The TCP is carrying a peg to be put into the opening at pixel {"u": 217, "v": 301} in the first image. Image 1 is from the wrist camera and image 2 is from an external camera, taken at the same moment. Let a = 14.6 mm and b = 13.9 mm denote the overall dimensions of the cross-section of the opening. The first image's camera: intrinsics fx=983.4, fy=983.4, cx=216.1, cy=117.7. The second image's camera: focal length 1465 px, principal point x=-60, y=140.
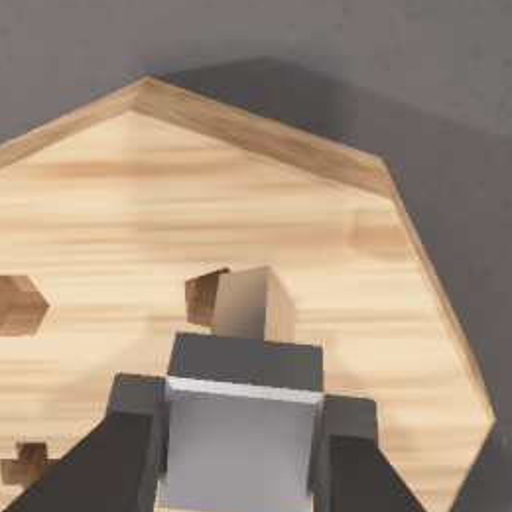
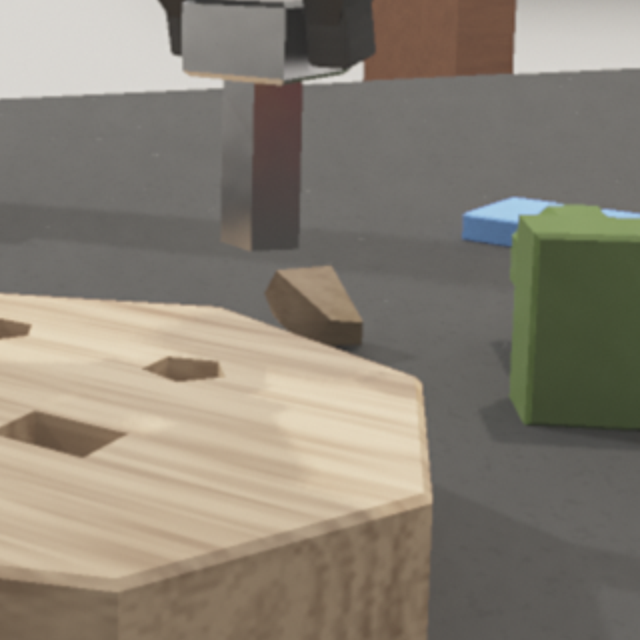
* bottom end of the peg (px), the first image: x=252, y=300
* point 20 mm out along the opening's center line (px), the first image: x=208, y=355
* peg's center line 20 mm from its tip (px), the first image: x=246, y=363
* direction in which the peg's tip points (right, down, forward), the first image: [0.08, -0.30, 0.95]
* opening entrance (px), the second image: x=185, y=368
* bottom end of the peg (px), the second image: x=263, y=242
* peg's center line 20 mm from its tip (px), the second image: x=265, y=127
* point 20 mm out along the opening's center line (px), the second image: x=187, y=255
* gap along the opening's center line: 21 mm
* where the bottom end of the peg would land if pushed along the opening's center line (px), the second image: x=260, y=361
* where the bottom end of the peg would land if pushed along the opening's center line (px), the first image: x=257, y=246
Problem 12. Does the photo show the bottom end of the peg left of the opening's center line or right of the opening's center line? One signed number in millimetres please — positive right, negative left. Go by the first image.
6
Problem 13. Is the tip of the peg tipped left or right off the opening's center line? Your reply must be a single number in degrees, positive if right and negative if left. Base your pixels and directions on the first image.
0
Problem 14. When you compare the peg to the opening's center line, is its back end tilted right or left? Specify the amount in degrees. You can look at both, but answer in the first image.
0°
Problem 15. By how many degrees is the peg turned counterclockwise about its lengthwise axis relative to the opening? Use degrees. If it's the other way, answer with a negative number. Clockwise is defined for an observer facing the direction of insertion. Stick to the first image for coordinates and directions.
-8
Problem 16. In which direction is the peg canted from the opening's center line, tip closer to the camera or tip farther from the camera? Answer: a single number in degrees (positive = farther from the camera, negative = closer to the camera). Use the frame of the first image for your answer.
0
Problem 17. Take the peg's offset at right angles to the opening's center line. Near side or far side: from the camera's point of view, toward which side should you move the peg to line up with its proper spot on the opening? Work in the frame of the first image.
Far side
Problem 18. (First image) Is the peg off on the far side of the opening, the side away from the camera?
No
